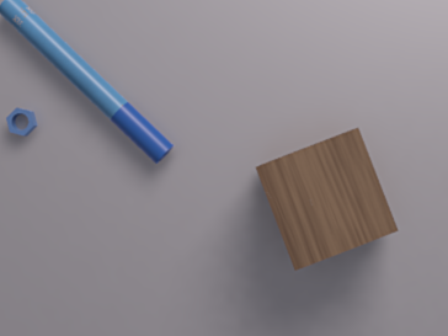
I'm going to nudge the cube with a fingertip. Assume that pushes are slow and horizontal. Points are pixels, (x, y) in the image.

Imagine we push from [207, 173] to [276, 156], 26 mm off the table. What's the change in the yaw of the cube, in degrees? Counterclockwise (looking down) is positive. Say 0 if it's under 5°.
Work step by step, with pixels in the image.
In the image, it goes mostly right.
The center of mass is at [325, 196].
The push's line passes above the center of mass.
Pushing right, above the center of mass, turns it clockwise.
Answer: -22
